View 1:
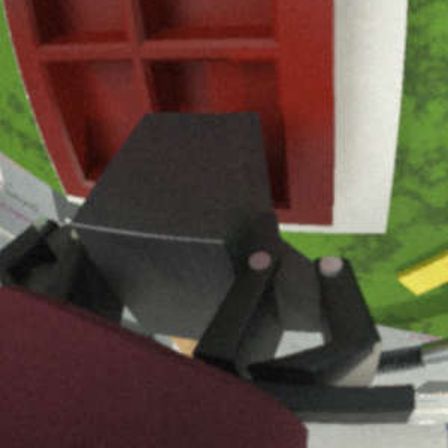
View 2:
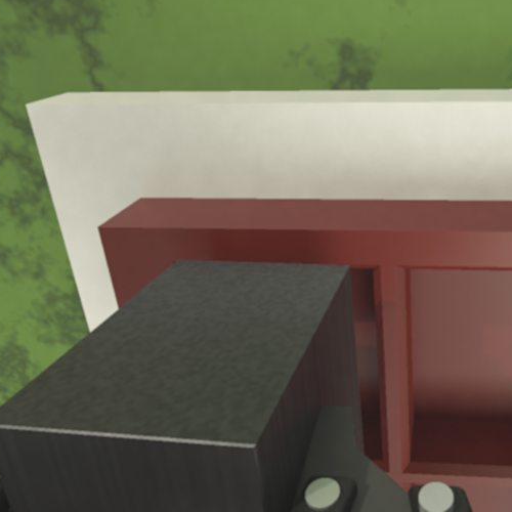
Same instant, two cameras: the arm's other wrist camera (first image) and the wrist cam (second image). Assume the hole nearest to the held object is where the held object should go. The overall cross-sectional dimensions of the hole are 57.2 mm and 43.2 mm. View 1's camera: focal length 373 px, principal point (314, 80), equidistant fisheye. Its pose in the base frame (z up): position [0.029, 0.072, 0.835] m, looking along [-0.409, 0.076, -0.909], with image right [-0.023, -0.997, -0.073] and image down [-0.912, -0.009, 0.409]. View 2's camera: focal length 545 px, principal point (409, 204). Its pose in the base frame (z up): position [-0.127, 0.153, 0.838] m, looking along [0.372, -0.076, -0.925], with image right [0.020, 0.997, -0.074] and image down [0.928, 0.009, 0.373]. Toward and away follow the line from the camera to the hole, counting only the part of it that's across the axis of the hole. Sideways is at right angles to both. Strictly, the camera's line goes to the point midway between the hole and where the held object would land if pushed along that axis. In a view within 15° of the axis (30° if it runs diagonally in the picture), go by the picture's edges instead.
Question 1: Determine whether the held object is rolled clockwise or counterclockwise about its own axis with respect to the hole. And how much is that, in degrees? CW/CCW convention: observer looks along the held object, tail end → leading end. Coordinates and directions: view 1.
Counterclockwise, 1°
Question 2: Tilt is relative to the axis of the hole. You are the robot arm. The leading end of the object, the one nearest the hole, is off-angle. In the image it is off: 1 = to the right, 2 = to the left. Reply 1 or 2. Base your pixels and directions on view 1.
2
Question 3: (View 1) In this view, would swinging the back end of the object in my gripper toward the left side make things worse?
No
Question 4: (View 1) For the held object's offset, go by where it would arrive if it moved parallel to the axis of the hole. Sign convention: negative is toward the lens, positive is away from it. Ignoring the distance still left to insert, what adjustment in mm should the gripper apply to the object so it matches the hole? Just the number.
-8.2
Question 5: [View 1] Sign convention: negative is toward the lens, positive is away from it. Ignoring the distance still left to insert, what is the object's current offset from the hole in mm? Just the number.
8.2
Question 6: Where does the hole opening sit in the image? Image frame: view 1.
(218, 140)
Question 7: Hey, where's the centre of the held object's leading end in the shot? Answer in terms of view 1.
(214, 176)
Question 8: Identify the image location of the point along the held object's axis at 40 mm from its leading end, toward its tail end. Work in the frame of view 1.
(182, 272)
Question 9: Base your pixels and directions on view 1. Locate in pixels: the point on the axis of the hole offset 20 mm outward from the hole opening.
(199, 176)
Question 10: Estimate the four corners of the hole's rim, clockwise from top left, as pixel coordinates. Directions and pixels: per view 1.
(146, 63), (273, 63), (285, 205), (179, 197)
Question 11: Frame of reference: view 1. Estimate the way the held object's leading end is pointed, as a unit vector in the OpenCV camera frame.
[0.02, -0.44, 0.90]
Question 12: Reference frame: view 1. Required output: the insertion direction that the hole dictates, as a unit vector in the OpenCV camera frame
[0.07, -0.41, 0.91]
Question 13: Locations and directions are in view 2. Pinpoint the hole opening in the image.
(289, 374)
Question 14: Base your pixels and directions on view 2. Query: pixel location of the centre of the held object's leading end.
(276, 366)
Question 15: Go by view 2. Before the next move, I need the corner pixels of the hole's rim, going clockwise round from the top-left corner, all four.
(182, 269), (371, 272), (381, 466), (220, 459)
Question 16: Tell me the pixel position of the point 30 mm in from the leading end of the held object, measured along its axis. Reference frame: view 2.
(213, 473)
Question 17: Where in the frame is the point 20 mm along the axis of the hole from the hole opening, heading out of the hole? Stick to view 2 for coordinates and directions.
(262, 437)
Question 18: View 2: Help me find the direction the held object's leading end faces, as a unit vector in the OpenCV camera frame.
[0.13, -0.34, 0.93]
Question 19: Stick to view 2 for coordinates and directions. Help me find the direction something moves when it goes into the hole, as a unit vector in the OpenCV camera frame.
[0.07, -0.37, 0.93]
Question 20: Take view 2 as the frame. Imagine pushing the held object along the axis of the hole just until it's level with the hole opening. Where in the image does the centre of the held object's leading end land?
(286, 343)
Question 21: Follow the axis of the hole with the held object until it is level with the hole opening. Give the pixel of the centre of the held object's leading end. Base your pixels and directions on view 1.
(221, 162)
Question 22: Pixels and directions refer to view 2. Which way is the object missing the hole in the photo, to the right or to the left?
It's missing it to the left.
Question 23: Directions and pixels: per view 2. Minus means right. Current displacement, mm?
3.5 mm
